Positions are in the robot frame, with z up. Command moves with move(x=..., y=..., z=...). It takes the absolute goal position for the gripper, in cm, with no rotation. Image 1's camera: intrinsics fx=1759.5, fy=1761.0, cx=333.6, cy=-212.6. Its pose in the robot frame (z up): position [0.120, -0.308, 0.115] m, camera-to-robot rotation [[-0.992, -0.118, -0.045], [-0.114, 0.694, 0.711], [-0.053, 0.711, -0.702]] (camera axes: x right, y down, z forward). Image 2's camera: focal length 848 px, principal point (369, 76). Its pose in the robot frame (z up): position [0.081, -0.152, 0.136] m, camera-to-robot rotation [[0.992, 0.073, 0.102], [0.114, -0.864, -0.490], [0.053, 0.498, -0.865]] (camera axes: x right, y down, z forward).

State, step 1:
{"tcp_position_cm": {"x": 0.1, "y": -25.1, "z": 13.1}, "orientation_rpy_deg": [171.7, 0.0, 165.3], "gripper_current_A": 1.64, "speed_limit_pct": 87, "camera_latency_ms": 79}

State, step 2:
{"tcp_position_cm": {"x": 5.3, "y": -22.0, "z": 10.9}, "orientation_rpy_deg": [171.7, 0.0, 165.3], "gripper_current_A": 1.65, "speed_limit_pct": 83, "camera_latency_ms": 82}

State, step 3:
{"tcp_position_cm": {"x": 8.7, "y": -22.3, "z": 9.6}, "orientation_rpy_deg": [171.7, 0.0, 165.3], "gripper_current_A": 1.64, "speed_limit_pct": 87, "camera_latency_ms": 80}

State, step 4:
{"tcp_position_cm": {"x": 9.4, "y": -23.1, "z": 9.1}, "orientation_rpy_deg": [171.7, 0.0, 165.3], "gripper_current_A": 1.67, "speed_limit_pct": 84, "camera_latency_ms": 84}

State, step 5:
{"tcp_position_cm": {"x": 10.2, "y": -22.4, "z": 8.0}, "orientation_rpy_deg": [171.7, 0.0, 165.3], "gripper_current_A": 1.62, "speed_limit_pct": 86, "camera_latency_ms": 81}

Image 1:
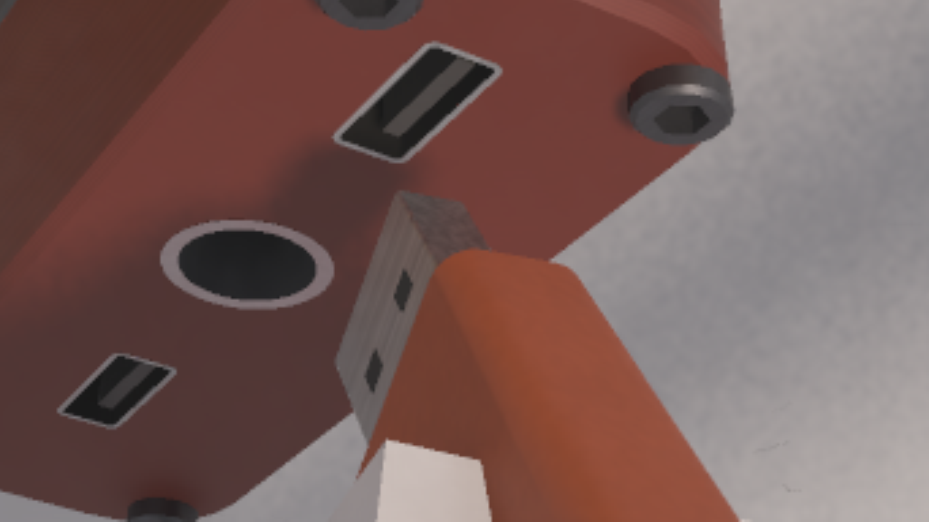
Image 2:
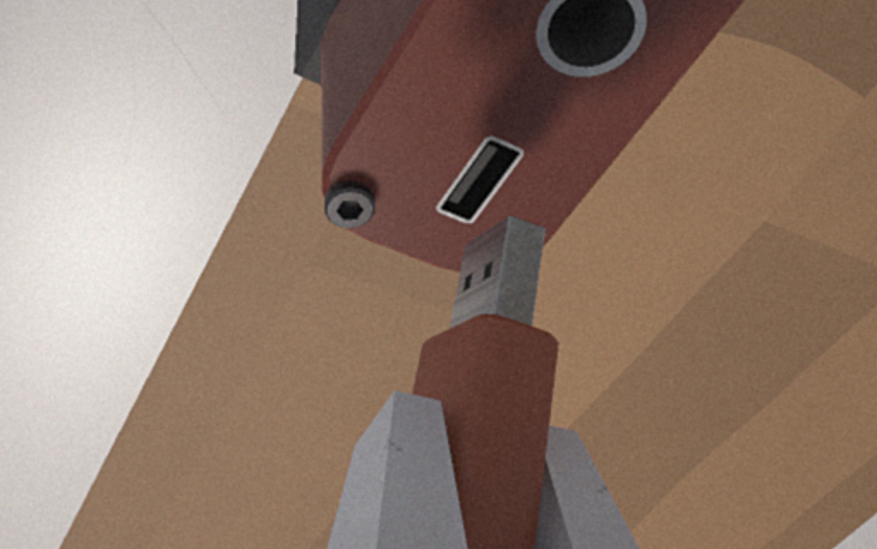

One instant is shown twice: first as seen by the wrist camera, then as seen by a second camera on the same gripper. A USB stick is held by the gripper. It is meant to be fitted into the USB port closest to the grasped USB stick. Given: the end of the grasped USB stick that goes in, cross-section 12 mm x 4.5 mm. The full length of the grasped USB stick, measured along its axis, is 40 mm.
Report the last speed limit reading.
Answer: 86%
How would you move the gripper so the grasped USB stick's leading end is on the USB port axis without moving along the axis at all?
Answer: move(x=10.1, y=-22.5, z=8.0)
